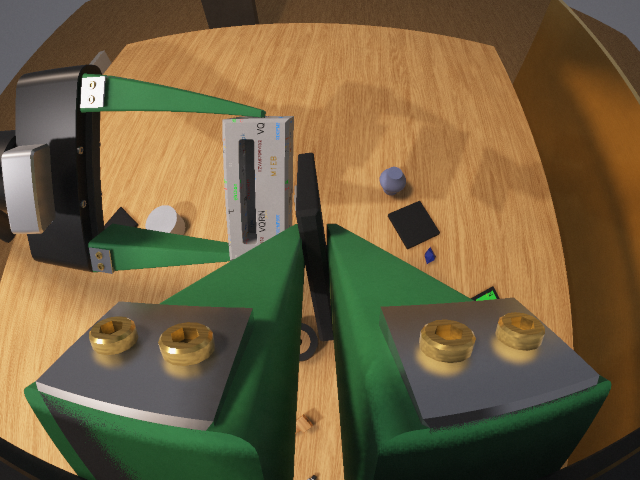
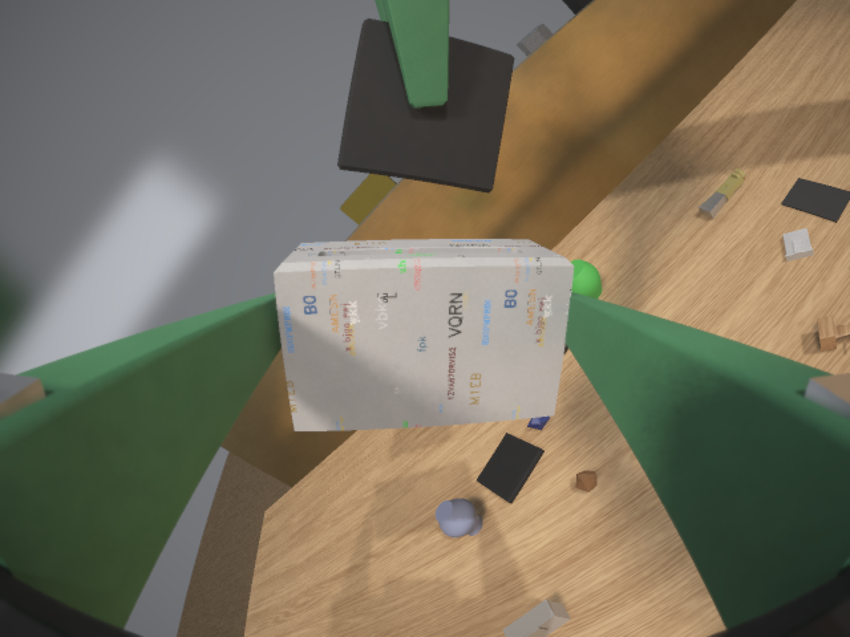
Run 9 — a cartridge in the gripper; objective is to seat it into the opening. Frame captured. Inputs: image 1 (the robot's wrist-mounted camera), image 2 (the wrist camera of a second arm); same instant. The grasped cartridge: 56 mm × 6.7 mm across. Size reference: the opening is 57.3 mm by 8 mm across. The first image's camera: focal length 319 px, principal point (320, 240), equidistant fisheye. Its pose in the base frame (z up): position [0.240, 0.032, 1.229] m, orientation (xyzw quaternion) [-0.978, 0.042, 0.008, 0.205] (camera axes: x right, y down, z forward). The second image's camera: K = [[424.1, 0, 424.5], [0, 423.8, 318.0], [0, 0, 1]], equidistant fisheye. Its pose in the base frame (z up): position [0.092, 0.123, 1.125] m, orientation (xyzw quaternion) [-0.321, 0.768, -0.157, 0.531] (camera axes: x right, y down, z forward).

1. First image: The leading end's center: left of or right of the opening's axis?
right
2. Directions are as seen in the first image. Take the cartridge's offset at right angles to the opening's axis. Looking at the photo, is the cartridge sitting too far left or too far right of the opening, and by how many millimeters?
Too far right, 33.3 mm
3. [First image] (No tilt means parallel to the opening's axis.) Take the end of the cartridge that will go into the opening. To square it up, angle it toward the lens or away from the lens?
Away from the lens
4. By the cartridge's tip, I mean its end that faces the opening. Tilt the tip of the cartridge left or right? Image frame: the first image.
Right
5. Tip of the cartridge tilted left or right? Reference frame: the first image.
Left
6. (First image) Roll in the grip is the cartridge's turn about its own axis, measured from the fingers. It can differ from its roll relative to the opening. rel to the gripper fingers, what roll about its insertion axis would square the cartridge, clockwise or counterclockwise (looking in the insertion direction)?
clockwise
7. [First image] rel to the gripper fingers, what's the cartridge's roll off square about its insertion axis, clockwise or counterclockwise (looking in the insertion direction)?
counterclockwise
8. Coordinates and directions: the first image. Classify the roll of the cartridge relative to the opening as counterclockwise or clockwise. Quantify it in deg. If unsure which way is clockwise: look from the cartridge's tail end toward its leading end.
counterclockwise, 9 degrees
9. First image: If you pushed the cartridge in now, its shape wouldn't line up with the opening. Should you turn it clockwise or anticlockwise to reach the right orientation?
Turn it clockwise.
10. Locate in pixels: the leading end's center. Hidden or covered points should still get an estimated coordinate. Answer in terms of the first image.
(314, 209)
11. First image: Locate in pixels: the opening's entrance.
(247, 194)
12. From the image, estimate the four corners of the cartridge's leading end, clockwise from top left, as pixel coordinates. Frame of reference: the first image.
(300, 155), (311, 153), (325, 256), (316, 257)
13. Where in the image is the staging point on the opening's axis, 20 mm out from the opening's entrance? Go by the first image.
(239, 206)
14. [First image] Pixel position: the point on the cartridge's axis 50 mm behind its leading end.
(319, 280)
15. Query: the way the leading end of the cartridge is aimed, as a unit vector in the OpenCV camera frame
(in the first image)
[-0.05, -0.54, 0.84]
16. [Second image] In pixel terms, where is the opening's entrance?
(422, 250)
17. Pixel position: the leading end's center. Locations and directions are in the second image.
(417, 180)
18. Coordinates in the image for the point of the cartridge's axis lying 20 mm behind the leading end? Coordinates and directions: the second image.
(426, 125)
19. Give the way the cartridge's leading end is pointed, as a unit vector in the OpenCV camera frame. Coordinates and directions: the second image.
[-0.16, 0.94, 0.29]
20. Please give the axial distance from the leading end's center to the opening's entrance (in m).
0.0187 m
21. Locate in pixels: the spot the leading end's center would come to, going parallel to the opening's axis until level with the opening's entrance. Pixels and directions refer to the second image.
(416, 232)
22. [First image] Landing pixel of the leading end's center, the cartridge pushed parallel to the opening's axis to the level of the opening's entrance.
(313, 198)
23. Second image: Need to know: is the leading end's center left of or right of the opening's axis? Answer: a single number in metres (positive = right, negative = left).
-0.0019
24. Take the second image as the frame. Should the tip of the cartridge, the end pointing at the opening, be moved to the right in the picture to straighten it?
Yes
